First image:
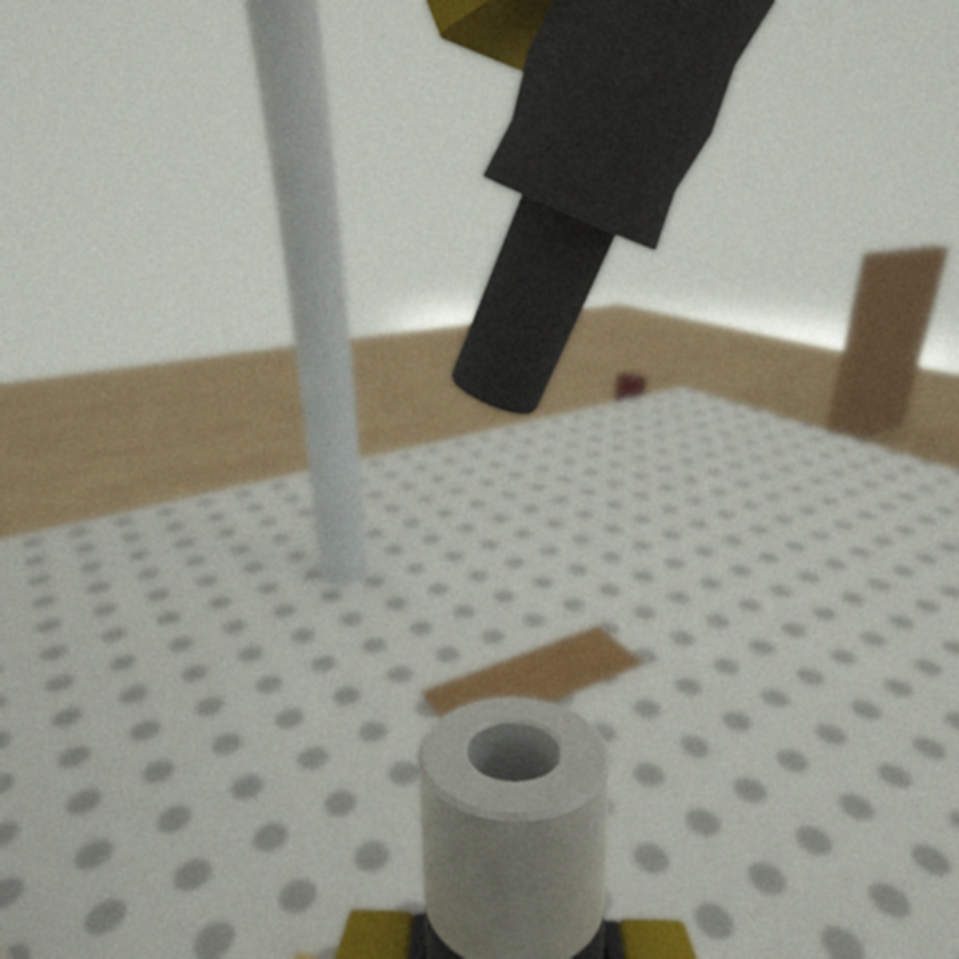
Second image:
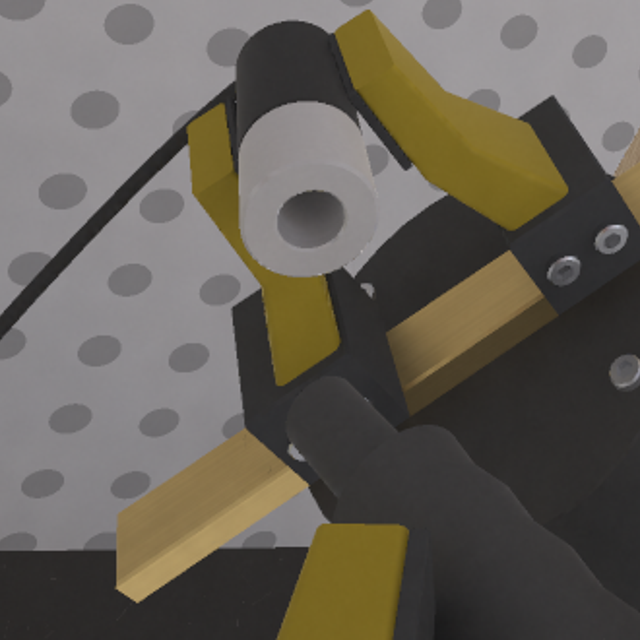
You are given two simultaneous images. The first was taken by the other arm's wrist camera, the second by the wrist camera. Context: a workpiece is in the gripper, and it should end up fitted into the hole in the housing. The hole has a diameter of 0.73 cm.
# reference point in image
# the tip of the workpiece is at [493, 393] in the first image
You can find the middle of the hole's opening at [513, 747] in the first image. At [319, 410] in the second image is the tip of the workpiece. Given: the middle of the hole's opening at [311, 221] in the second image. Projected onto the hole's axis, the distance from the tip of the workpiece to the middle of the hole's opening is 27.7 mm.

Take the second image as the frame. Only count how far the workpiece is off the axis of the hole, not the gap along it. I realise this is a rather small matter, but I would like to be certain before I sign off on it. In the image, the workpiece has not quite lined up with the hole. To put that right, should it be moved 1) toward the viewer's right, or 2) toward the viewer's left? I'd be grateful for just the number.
1
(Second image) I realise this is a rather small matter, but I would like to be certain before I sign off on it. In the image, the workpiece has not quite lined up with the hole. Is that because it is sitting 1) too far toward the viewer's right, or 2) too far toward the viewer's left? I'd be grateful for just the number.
2
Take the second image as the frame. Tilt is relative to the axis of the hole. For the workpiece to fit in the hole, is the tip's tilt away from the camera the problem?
Yes
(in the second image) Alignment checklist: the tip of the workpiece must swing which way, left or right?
right
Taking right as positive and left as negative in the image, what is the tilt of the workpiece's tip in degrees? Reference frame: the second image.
-24.0°
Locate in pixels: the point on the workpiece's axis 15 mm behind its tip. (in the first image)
[586, 173]
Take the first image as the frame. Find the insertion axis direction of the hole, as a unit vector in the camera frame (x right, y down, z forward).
[0.02, 0.96, 0.27]
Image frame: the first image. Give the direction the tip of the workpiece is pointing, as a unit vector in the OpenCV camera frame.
[-0.37, 0.85, 0.39]
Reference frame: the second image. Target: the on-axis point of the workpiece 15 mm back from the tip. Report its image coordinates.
[417, 518]
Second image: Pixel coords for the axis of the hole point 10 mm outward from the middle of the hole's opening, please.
[319, 277]
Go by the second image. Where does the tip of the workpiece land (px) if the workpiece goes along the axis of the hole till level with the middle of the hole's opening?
[297, 223]
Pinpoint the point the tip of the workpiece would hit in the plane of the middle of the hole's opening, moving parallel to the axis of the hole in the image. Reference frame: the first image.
[496, 741]
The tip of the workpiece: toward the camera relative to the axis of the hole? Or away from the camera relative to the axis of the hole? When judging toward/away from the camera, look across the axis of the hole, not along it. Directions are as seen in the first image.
away
